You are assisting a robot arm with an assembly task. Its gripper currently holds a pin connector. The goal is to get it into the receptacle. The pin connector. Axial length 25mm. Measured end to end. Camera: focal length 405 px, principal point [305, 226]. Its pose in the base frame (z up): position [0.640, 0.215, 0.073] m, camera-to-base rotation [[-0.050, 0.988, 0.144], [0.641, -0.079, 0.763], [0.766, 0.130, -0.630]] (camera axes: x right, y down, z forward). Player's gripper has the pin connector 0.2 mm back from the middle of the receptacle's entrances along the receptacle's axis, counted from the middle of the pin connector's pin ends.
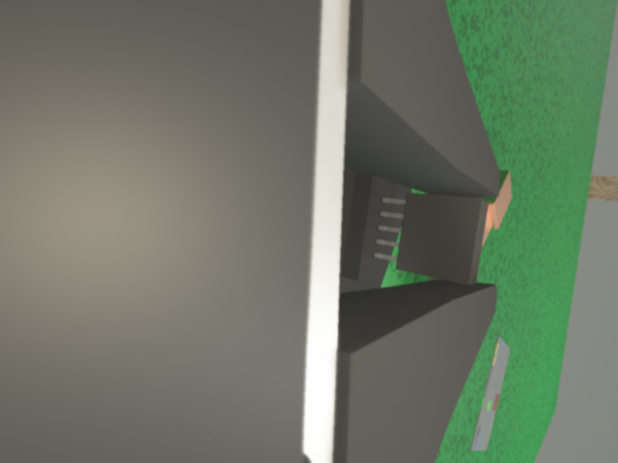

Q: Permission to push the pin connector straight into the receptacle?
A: Yes. It's lined up and straight, so slide it straight in.
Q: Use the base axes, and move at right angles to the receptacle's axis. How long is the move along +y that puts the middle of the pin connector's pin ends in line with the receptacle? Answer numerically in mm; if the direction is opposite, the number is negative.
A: 0.0
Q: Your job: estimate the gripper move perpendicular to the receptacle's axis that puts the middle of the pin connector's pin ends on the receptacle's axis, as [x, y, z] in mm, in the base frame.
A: [0.1, 0.0, 0.0]
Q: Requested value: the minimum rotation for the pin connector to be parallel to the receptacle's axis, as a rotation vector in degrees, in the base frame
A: [0, 0, 0]
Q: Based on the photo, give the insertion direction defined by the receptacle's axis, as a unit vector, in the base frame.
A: [0.00, 0.00, -1.00]
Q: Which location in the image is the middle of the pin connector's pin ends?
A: [379, 227]
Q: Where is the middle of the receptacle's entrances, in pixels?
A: [378, 227]
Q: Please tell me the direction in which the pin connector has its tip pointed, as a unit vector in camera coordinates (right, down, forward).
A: [-0.76, -0.13, 0.63]
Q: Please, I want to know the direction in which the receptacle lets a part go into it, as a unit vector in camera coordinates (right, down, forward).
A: [-0.77, -0.13, 0.63]
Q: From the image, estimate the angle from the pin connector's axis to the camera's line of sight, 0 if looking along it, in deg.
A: 61 degrees
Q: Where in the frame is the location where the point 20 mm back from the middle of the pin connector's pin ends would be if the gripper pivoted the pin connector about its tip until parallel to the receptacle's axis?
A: [458, 239]
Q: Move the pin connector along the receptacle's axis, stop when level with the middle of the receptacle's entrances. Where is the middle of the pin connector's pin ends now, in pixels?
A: [378, 227]
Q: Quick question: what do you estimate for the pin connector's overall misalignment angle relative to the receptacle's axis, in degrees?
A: 0 degrees
